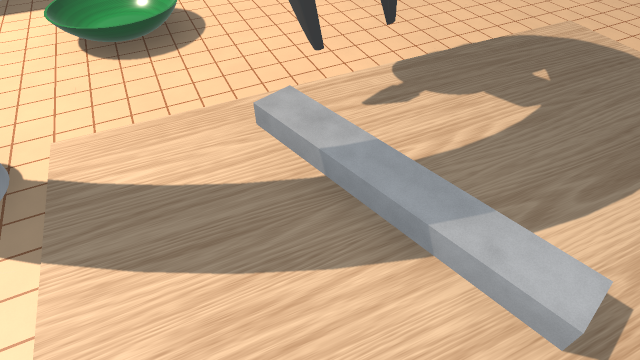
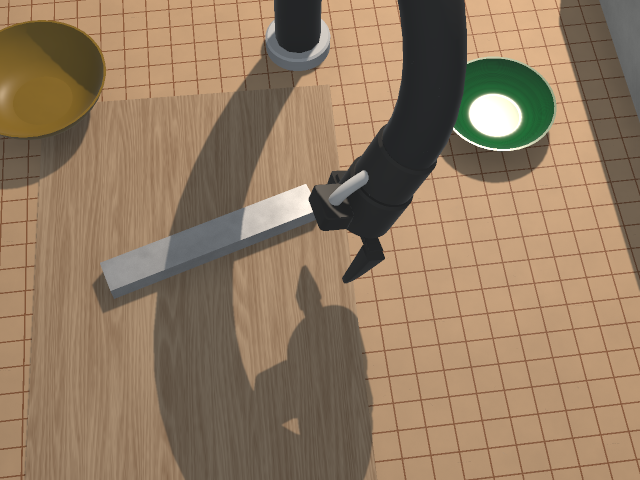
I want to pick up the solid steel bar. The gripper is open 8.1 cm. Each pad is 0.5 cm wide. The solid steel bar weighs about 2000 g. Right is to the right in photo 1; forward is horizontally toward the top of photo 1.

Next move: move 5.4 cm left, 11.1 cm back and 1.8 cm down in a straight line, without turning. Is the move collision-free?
Yes.
